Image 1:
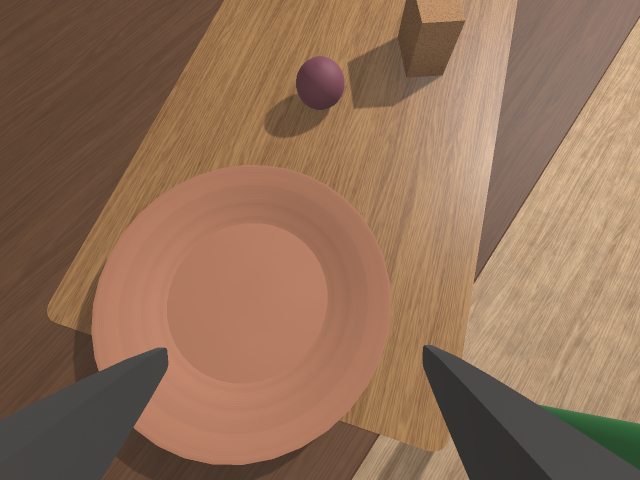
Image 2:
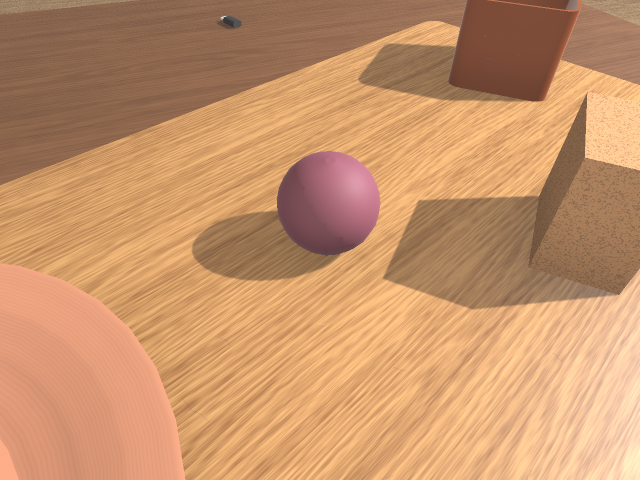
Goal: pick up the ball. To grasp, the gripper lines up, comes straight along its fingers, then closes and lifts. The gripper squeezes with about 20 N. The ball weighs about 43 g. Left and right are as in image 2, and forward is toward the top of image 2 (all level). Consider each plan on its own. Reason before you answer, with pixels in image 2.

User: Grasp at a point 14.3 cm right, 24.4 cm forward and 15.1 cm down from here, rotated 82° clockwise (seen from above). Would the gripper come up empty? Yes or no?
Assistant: Open fingertips: [301, 261] and [360, 151]
Their height above the table: 2.5 cm
Way in: clear.
The fingers overlap it by 2.7 cm from their tips.
Width at the pads: 5.2 cm
Once gripped, the pads press on it head-on.
Weight: about 43 g
Center of mass: [328, 203]
The pads can hold that.
Answer: No

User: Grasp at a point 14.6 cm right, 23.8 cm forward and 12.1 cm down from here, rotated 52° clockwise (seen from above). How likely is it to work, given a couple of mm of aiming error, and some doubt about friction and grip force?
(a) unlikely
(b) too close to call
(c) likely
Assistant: Open fingertips: [326, 106] and [369, 224]
Their height above the table: 5.5 cm
Way in: clear.
Between the pads: nothing. They close 0.2 cm short of it.
Answer: a

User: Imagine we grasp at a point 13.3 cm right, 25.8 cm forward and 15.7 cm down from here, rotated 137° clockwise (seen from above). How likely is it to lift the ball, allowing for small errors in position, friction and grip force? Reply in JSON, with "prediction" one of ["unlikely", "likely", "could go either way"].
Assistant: Open fingertips: [228, 204] and [395, 179]
Their height above the table: 1.8 cm
Way in: clear.
The fingers overlap it by 1.6 cm from their tips.
They meet a corner or a slope.
That's too steep for friction to hold.
Answer: {"prediction": "unlikely"}
